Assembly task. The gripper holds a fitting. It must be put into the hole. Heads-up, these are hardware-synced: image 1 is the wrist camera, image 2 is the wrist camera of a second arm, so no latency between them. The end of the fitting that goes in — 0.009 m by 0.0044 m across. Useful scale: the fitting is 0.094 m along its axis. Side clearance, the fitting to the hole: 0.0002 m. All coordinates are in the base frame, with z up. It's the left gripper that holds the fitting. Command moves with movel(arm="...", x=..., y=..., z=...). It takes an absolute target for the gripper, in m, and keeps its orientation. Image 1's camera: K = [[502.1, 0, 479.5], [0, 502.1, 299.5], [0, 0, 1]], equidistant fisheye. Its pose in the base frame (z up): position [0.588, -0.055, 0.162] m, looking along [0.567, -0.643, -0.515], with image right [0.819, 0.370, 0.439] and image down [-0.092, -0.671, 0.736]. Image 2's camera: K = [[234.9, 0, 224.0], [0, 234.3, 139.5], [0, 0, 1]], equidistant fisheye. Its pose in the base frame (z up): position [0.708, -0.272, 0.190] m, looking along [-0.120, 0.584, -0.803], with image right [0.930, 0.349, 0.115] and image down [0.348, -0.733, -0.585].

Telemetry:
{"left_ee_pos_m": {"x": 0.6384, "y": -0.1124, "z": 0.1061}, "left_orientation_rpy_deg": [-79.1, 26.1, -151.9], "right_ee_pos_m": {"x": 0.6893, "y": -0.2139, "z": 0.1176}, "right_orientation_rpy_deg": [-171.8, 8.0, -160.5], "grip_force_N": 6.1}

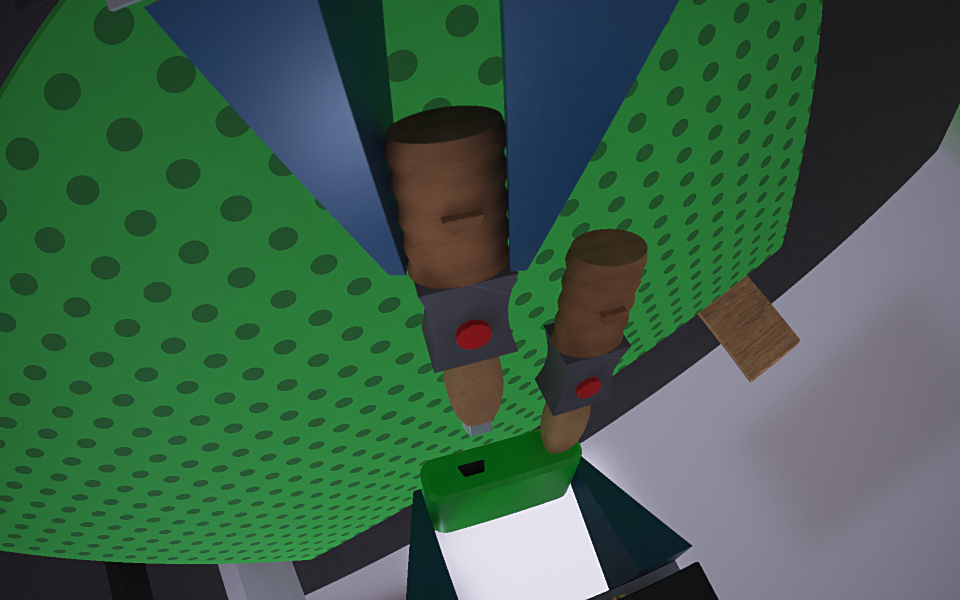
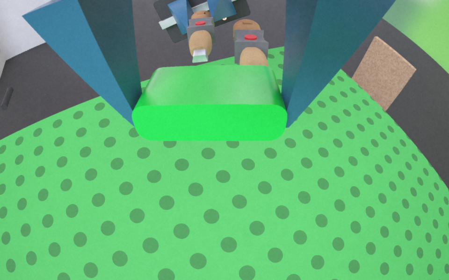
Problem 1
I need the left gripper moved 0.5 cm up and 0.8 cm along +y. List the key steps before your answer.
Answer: Now at {"x": 0.6384, "y": -0.1124, "z": 0.1061}
Move by {"x": 0.0000, "y": 0.0080, "z": 0.0050}
x: 0.6384 + 0.0000 = 0.6384
y: -0.1124 + 0.0080 = -0.1044
z: 0.1061 + 0.0050 = 0.1111
Final answer: movel(arm="left", x=0.6384, y=-0.1044, z=0.1111)

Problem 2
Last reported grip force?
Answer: 6.1 N
